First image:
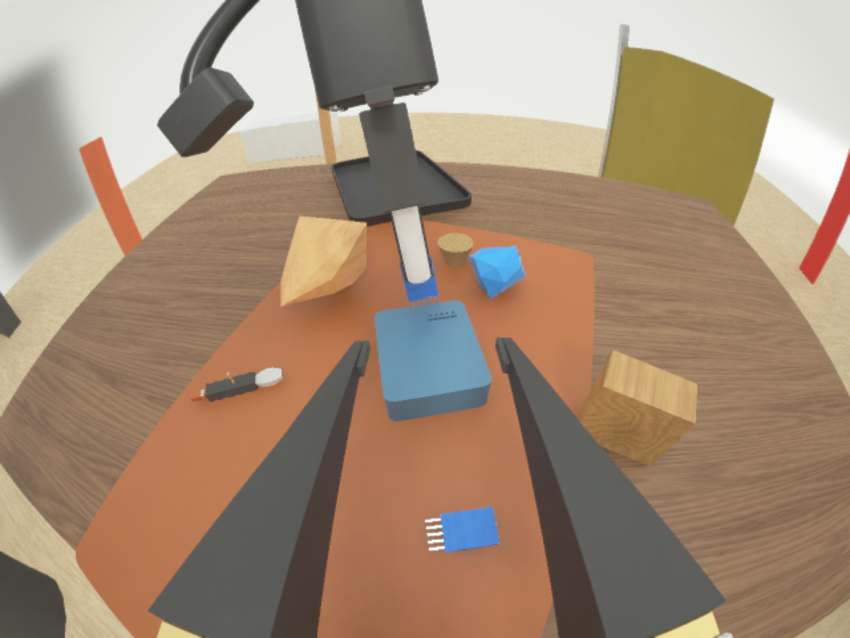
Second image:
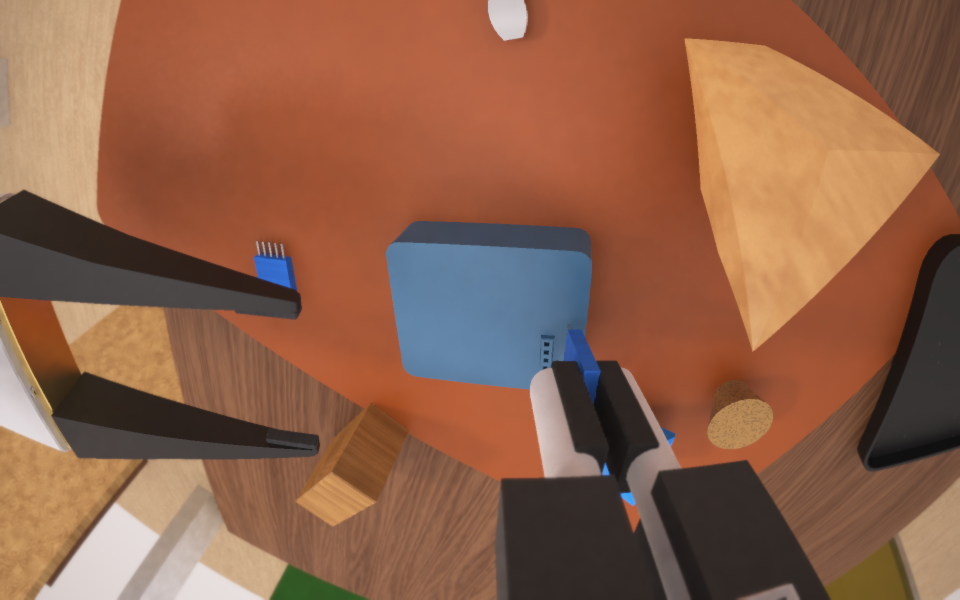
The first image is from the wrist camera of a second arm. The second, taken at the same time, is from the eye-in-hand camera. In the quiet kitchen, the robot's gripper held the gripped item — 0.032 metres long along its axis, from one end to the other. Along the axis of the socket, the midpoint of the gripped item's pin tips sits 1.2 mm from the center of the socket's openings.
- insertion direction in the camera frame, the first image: [0.03, 0.72, 0.70]
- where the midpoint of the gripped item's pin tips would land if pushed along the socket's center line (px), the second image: (567, 342)
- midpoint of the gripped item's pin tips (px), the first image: (425, 307)

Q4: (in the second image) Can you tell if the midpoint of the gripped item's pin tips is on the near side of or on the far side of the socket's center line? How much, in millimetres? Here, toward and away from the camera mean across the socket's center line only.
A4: near side, 8.8 mm

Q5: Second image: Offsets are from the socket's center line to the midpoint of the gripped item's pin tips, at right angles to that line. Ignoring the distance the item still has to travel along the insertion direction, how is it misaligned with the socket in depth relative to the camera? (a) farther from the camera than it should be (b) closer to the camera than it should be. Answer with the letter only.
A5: b
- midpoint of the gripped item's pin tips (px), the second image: (566, 344)
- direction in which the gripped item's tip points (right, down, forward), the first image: [0.18, 0.82, 0.53]
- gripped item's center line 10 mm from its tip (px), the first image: (422, 293)

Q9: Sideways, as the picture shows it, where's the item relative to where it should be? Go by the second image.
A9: Too far right

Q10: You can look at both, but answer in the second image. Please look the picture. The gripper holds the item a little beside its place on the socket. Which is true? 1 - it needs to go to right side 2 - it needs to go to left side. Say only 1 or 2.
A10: 2
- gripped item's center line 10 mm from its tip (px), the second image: (572, 359)

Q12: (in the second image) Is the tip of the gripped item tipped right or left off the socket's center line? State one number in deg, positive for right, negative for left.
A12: -12
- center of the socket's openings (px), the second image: (545, 360)
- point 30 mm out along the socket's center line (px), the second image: (536, 421)

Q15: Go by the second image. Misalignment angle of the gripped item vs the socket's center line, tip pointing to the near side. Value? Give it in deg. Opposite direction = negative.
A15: -7

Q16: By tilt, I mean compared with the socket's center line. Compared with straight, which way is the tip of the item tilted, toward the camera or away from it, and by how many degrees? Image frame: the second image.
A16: Away from the camera, 7°
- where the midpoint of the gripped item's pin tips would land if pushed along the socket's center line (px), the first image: (425, 308)
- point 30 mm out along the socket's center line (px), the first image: (441, 274)
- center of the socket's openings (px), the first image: (441, 313)

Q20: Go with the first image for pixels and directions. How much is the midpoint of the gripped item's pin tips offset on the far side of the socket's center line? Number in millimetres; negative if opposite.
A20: 5.1

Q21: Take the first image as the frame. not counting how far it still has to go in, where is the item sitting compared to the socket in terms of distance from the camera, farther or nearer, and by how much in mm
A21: farther, 5.1 mm
